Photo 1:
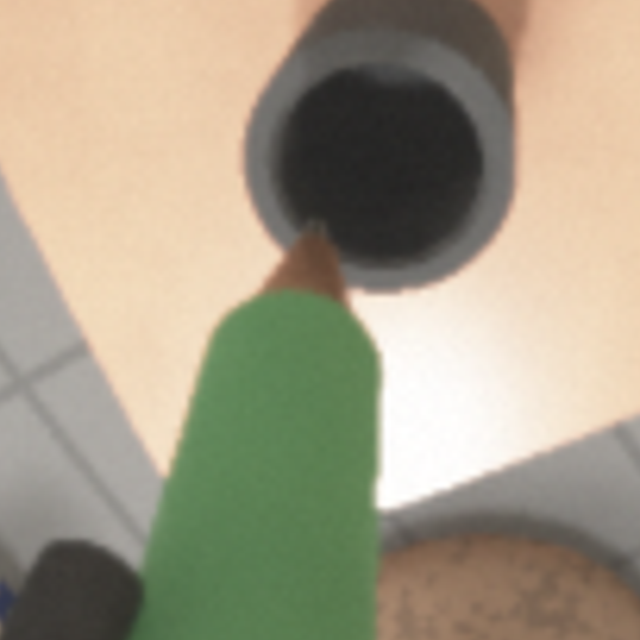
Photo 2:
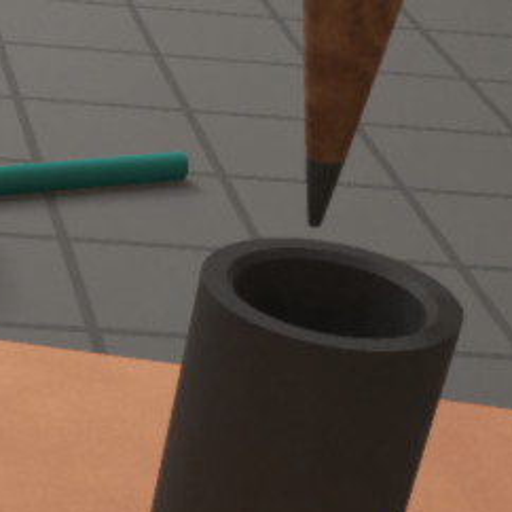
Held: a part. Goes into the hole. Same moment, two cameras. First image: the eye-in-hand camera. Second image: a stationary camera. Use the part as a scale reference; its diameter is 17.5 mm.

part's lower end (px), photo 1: x=318, y=224
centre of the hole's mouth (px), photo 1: x=379, y=165
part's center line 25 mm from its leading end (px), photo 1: x=302, y=313
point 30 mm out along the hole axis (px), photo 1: x=355, y=247
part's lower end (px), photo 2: x=314, y=224
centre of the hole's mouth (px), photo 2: x=331, y=291
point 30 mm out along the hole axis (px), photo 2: x=389, y=63
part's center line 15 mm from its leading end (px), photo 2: x=332, y=114
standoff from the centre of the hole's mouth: 5 mm
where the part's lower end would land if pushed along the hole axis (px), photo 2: x=305, y=261
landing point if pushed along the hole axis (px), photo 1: x=323, y=210
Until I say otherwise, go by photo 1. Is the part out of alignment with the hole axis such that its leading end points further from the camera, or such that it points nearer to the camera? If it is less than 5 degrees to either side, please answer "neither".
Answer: neither
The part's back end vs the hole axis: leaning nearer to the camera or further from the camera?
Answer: further
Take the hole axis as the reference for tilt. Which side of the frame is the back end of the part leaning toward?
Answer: Right
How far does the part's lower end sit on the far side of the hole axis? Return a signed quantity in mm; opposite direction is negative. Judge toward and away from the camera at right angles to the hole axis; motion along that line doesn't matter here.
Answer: 8
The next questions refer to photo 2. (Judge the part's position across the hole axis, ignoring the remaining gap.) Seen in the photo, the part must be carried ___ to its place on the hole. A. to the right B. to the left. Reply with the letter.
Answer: A
